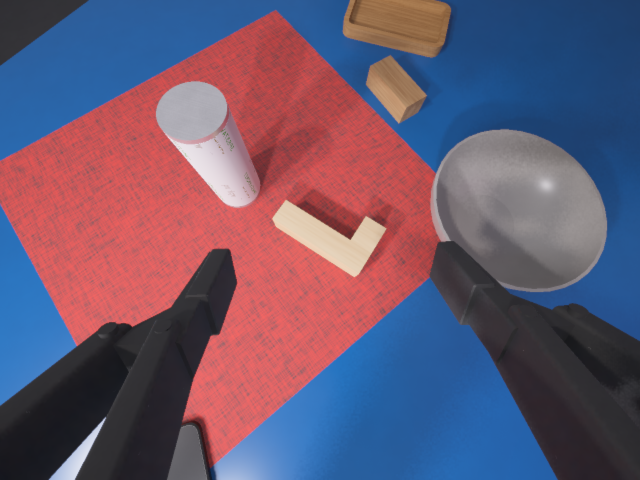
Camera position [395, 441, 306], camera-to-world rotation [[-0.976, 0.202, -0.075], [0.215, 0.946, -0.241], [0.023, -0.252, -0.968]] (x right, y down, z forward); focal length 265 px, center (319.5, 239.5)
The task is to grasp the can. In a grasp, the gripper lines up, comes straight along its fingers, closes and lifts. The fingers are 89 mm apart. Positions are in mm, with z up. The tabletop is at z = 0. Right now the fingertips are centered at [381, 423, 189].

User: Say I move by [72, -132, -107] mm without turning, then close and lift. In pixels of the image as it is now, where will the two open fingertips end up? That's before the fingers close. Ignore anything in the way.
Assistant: [170, 163] and [266, 161]

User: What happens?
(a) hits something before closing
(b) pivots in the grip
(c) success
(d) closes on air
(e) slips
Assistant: c
